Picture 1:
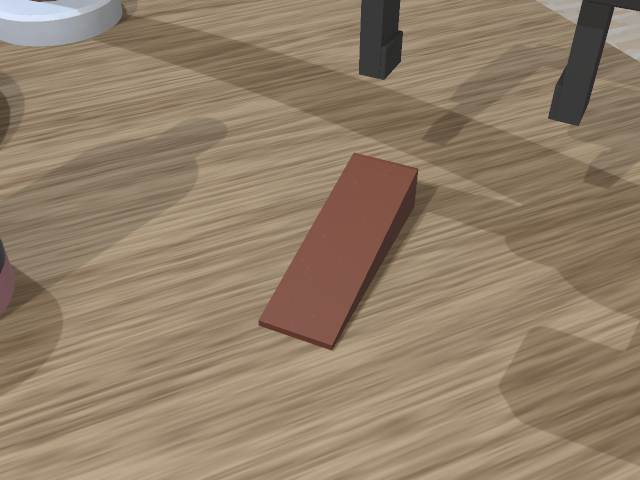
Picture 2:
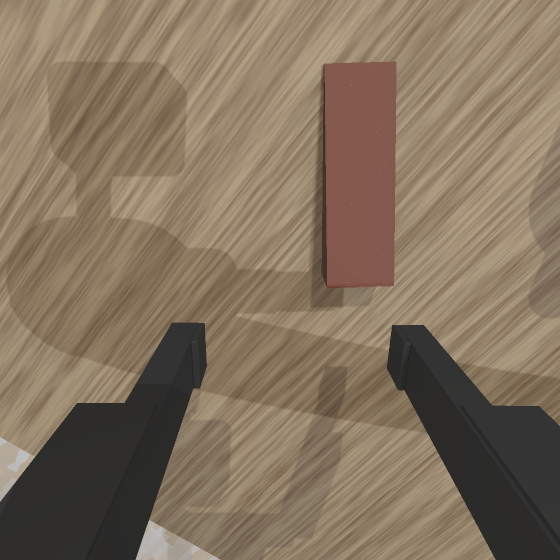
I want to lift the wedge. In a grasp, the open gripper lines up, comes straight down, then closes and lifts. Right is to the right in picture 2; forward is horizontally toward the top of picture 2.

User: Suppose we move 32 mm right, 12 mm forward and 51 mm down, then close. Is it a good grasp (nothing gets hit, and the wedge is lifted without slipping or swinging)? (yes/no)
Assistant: yes
